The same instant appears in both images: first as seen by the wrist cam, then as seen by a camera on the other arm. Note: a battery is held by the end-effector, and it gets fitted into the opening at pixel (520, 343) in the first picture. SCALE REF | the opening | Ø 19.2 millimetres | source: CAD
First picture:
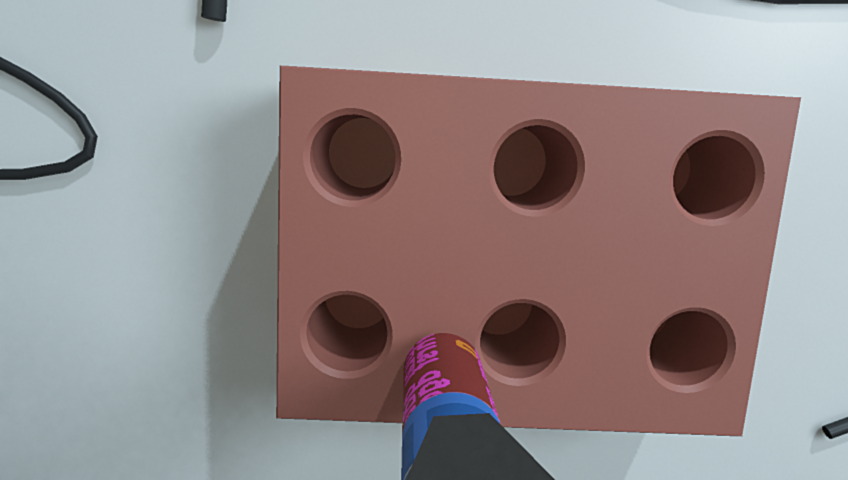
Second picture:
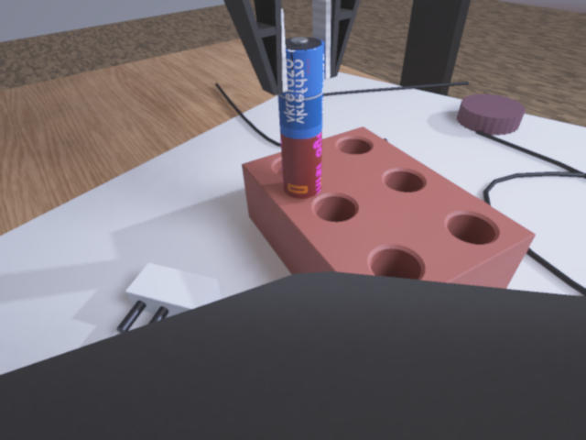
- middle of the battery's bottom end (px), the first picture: (442, 369)
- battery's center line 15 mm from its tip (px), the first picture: (446, 398)
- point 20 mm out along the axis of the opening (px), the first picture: (539, 379)
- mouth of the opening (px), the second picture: (335, 206)
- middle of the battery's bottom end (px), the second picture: (302, 187)
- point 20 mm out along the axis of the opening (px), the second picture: (337, 169)
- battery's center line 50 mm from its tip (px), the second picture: (300, 84)
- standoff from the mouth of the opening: 1.8 mm
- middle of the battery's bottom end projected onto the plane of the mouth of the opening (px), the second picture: (302, 190)
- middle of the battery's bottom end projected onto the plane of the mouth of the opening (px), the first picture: (442, 366)

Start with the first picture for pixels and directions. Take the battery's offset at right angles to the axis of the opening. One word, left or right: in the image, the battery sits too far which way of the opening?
left

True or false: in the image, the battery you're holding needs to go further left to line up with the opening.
False

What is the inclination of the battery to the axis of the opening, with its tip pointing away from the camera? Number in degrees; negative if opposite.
0

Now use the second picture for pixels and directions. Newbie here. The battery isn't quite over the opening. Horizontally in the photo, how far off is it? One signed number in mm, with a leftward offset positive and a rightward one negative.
+15.5 mm

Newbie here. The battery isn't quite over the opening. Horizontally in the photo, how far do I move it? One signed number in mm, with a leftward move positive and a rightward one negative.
-15.5 mm
